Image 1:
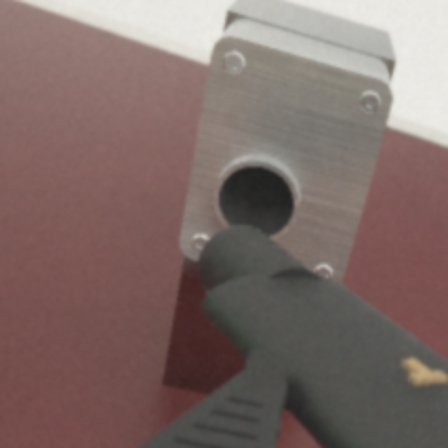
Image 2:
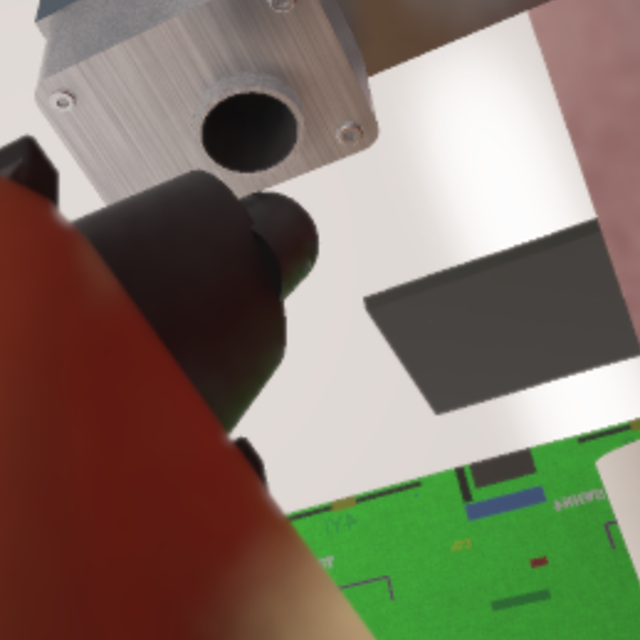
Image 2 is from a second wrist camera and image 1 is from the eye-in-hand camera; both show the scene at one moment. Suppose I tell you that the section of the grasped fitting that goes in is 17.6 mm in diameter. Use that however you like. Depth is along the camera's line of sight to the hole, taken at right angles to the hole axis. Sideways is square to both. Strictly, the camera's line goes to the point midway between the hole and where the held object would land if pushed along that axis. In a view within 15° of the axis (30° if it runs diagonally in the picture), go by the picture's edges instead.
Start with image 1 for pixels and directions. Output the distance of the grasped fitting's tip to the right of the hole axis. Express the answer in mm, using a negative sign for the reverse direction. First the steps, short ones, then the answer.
Tip at (234, 262), hole at (256, 202)
Gap along the axis ≈ 32.7 mm
Pushed straight in, it lands at (250, 208)
Its miss has a component of 4.0 px to the left
Scale that way ≈ 4.14 px/mm
Offset = 4.0 / 4.14 = 1.0 mm
Final answer: -1.0
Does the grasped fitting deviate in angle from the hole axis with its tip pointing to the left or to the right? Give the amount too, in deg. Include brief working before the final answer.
Tip at (234, 262)
50 mm back along its center line: (358, 371)
If it were straight, that would be at (196, 389)
The difference has a component of 151.5 px to the right
At about 6.07 px/mm, that's 151.5 / 6.07 = 25.0 mm
Its rear end leans asin(25.0 / 50) = 30° that way, so its tip points to the left
Final answer: 30° left
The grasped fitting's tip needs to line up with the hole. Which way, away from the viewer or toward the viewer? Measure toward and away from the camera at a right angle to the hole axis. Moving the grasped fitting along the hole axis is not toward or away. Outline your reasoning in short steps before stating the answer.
Image 1: tip at (234, 262), hole at (256, 202)
Image 2: tip at (269, 240), hole at (249, 133)
Let g be the gap along the axis, d the offset away from image 1's camera, and s the offset to the right in image 1
s ≈ -1.0 mm
In image 1 it looks 13.4 mm out along the axis: 0.35 g + 0.94 d + 0.01 s = 13.4
In image 2 it looks 18.4 mm out along the axis: 0.55 g - 0.25 d - 0.79 s = 18.4
Solving: g = 32.9 mm, d = 2.0 mm
Final answer: toward
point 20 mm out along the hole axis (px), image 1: (247, 233)
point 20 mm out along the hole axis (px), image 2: (253, 195)
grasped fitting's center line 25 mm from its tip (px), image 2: (224, 278)
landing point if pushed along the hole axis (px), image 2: (260, 134)
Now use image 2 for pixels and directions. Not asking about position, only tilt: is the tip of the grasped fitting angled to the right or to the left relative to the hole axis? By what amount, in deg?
17° right
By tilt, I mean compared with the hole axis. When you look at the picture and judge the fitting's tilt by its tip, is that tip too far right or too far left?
The tip is too far right.
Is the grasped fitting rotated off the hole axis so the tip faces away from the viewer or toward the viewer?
away
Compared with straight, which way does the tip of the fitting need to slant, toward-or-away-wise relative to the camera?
Toward the camera
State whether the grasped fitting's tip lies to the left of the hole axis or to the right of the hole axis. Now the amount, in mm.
2.2 mm right
